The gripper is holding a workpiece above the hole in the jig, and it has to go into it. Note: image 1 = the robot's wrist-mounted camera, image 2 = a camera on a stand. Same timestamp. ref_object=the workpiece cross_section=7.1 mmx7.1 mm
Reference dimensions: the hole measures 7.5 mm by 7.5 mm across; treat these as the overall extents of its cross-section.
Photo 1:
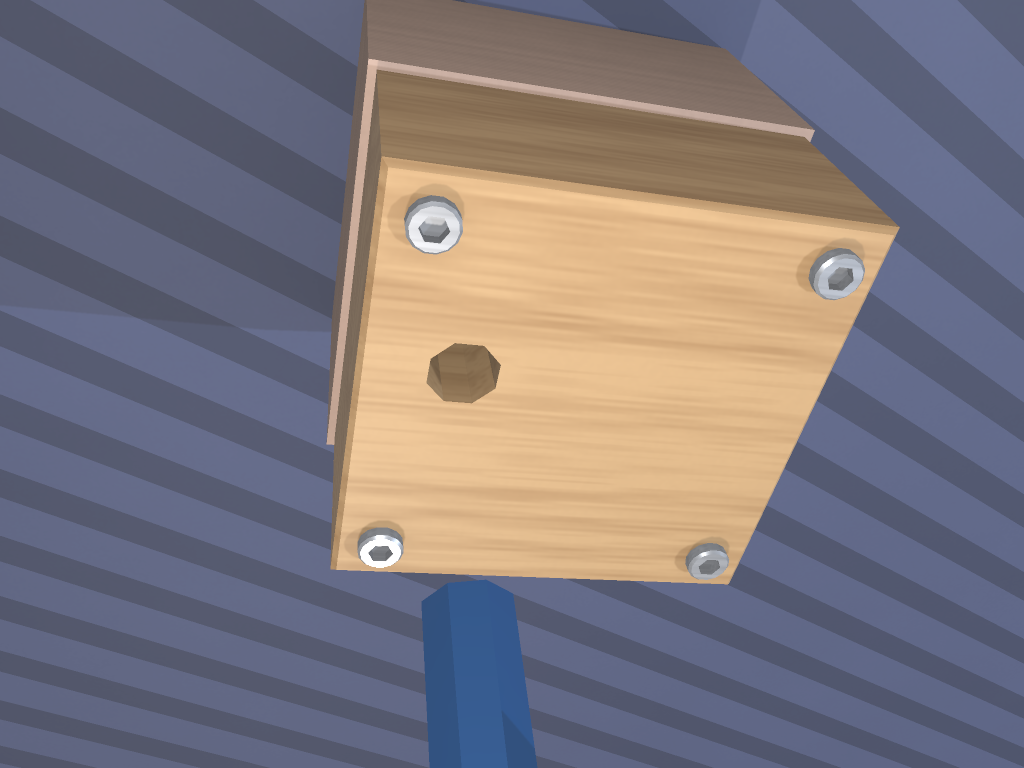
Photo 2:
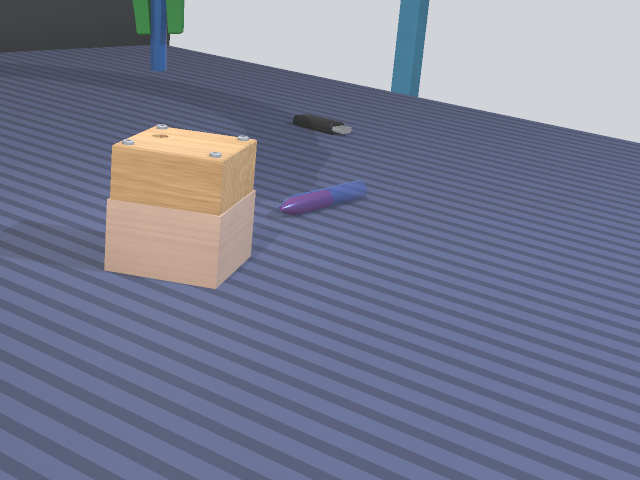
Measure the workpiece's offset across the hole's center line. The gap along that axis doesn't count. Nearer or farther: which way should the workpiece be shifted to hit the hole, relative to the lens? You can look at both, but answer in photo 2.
Nearer

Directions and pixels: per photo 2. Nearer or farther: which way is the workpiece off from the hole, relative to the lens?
Farther

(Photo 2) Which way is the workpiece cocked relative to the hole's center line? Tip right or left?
Right

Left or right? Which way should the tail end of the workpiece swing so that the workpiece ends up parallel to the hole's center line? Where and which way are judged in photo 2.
Right

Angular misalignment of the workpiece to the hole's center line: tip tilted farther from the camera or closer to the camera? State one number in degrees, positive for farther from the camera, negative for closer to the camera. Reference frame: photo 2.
5
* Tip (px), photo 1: (467, 608)
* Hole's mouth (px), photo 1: (463, 373)
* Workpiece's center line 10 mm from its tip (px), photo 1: (479, 729)
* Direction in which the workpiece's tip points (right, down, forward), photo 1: [-0.11, -0.66, 0.74]
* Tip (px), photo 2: (158, 69)
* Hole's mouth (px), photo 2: (160, 136)
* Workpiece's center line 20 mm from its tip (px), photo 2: (158, 27)
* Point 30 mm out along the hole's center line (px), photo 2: (163, 74)
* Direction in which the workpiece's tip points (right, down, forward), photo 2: [-0.07, 0.92, 0.38]
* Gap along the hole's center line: 3.19 cm
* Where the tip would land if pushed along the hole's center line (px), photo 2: (155, 135)
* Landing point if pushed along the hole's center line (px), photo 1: (438, 373)

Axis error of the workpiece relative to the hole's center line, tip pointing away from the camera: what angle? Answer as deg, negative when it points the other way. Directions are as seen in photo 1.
-5

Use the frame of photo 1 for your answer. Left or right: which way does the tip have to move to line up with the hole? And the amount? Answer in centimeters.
0.26 cm right

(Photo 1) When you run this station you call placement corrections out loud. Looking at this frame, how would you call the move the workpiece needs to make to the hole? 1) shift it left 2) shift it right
2
